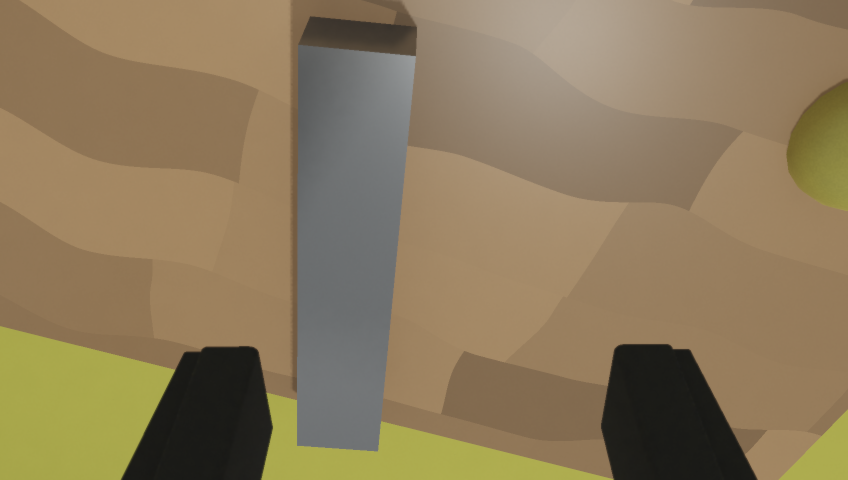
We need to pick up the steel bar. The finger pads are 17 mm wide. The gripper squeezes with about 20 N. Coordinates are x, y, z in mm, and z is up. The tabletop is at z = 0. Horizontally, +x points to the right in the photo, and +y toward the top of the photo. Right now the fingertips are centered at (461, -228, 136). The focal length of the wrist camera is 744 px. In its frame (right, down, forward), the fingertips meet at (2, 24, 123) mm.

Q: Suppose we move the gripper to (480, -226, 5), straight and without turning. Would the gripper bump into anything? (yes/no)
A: yes

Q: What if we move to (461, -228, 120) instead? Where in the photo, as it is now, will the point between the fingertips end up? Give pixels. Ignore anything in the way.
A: (435, 326)

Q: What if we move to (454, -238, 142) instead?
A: (390, 456)

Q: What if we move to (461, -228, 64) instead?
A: (432, 174)

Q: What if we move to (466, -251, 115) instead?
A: (459, 394)
